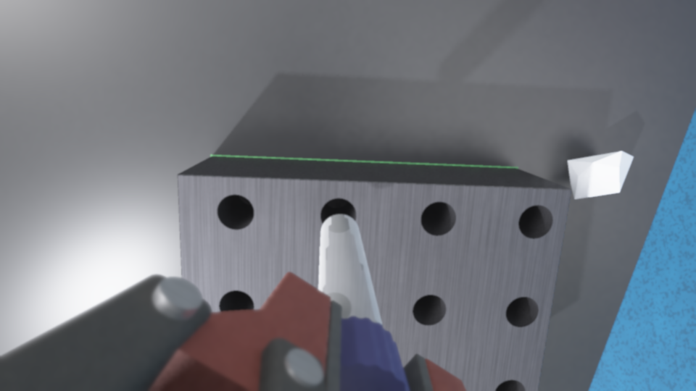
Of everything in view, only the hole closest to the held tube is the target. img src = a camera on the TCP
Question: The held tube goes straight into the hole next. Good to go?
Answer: Yes. It's lined up and straight, so guide it straight in.

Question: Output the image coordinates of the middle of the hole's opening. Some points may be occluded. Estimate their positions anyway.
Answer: (338, 215)

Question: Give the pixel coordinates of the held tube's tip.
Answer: (339, 231)

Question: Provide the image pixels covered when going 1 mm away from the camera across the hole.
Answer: 2.6

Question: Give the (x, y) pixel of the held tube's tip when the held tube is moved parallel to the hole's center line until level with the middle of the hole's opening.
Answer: (338, 215)
